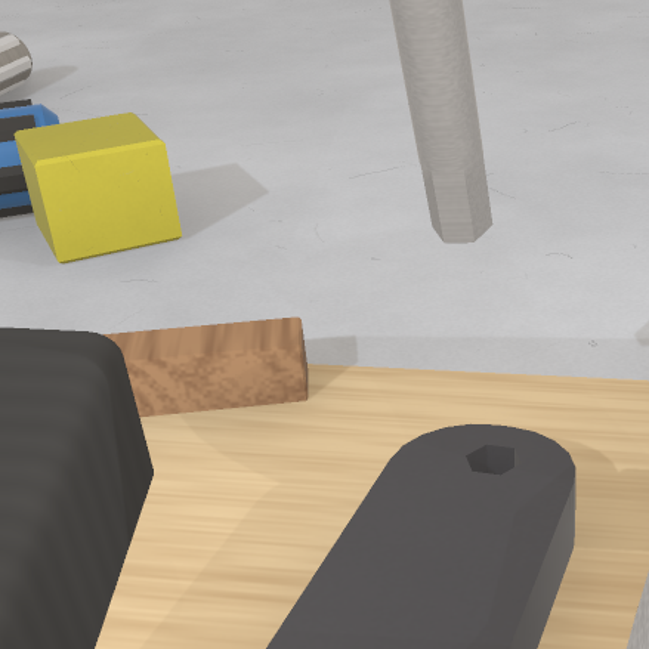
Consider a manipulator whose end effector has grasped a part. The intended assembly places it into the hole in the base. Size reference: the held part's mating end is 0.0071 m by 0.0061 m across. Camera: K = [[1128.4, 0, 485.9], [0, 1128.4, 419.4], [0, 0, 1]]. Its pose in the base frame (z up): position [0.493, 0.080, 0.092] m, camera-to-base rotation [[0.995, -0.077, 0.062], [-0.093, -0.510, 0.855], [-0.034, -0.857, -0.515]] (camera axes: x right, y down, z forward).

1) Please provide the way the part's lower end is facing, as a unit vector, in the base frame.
[0.11, 0.26, -0.96]

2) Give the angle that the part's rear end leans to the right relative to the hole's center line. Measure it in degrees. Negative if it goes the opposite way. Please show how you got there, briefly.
Lower end at (462, 228)
20 mm back along its center line: (437, 72)
If it were straight, that would be at (454, 51)
The difference has a component of 17.0 px to the left
At about 9.56 px/mm, that's 17.0 / 9.56 = 1.8 mm
Its rear end leans asin(1.8 / 20) = 5° that way, so its lower end points to the right
Final answer: -5

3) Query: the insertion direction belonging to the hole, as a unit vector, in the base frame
[0.00, 0.00, -1.00]

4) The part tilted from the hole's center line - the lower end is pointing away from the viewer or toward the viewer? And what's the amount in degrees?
16° away

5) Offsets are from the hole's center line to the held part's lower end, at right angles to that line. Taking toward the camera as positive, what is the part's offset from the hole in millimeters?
1.5 mm

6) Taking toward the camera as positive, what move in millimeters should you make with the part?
-1.5 mm

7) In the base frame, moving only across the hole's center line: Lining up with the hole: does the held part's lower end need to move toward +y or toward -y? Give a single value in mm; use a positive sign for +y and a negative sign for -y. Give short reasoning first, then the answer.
Move to the right ≈ 2.6 mm, along [1.00, -0.07, 0.00]
Move away from the viewer ≈ 1.5 mm, along [0.07, 1.00, 0.00]
y: 2.6 × -0.07 + 1.5 × 1.0 = 1.3 mm
Final answer: 1.3
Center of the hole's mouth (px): (493, 459)
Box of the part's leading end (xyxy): [438, 214, 487, 243]
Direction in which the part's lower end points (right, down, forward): [0.11, 0.68, 0.72]
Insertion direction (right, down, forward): [0.03, 0.86, 0.51]

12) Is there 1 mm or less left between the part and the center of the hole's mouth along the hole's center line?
No
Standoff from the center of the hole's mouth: 32.9 mm
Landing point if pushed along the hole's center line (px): (474, 466)
